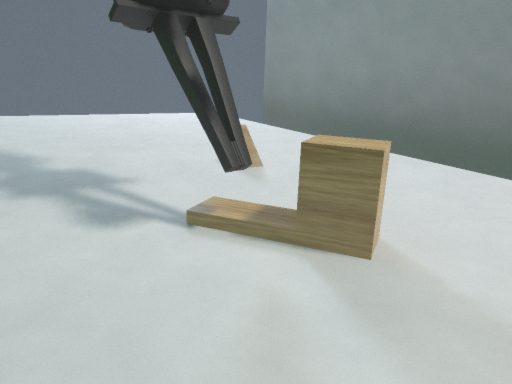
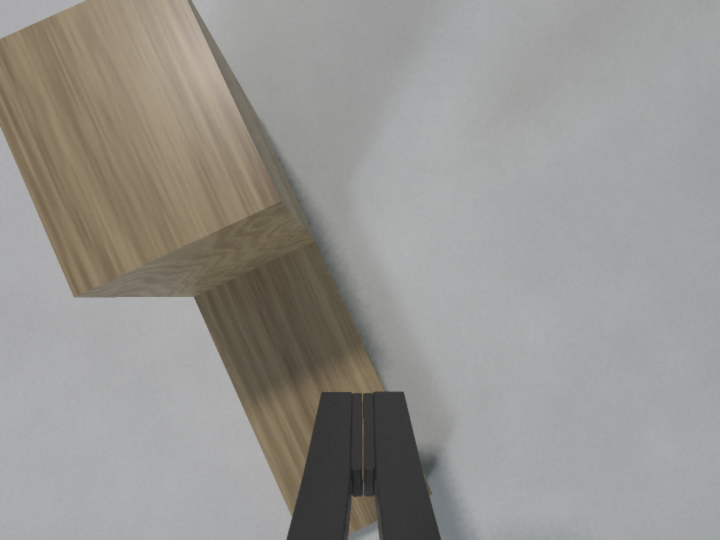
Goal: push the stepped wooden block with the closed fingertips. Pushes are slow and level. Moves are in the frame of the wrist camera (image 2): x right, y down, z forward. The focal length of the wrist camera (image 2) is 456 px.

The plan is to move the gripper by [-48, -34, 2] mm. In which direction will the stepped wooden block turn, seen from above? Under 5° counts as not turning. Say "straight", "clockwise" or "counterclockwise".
clockwise

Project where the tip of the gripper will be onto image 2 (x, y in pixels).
[155, 256]

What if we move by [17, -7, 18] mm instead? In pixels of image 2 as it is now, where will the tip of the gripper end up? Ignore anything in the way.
[425, 359]

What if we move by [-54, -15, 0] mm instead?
[124, 338]

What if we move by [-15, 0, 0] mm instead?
[298, 406]

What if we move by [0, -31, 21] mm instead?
[362, 268]

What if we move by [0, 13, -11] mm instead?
[363, 485]
